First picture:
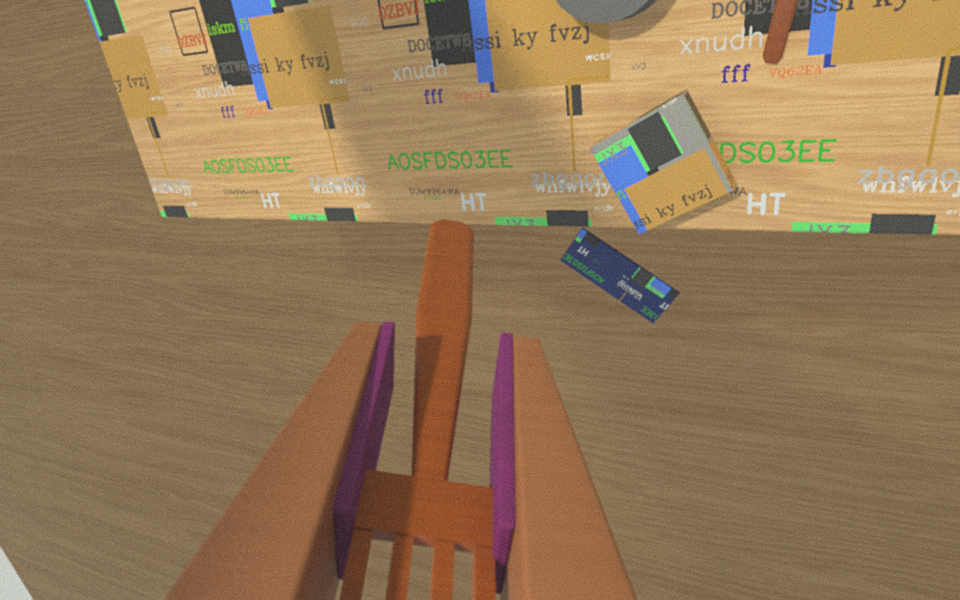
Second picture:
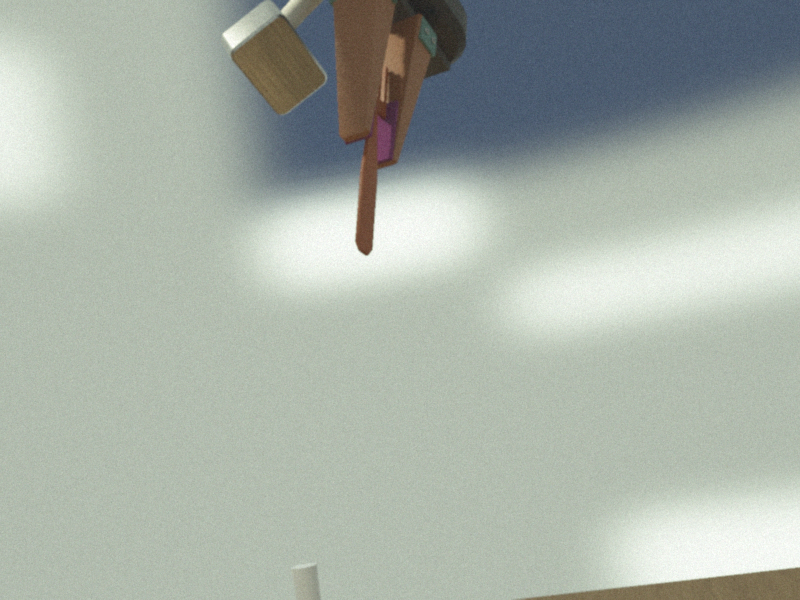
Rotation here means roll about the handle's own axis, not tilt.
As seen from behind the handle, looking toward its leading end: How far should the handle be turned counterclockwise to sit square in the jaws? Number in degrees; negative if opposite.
6
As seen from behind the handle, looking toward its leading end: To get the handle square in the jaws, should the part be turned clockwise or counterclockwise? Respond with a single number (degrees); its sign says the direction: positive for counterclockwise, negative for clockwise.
6
